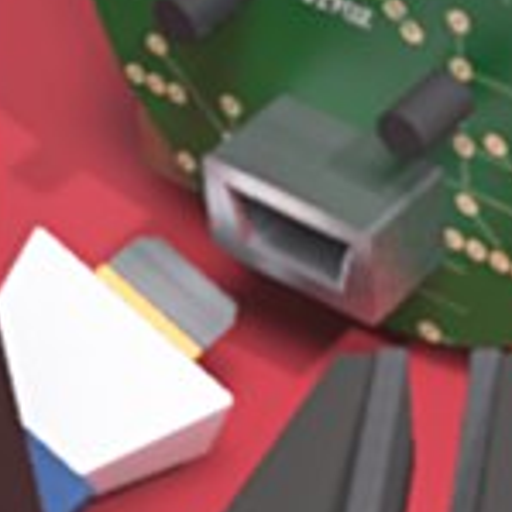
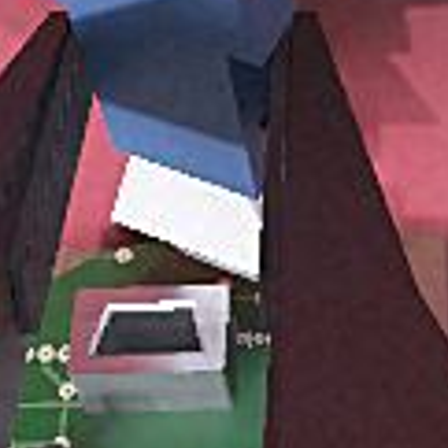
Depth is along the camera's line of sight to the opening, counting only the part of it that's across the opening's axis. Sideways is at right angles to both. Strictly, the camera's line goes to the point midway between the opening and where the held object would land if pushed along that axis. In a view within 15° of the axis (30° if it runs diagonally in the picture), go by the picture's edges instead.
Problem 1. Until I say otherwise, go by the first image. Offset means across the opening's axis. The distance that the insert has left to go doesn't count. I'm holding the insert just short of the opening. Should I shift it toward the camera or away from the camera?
I should shift it toward the camera.
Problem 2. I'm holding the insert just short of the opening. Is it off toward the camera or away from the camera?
It's off away from the camera.
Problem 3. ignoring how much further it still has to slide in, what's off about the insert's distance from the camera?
it's too far
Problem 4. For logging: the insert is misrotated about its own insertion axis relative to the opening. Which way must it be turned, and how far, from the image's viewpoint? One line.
counterclockwise 24 degrees
